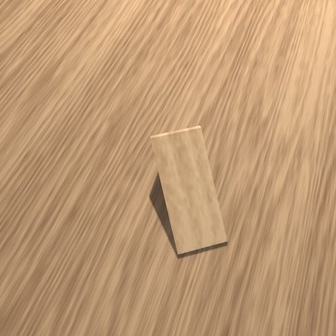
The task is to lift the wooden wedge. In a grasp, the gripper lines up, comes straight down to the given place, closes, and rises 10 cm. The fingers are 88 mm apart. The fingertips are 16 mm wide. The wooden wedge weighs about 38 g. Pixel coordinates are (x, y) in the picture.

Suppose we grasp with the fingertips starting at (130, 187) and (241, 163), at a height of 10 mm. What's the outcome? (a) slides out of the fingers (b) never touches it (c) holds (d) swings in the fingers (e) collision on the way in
c
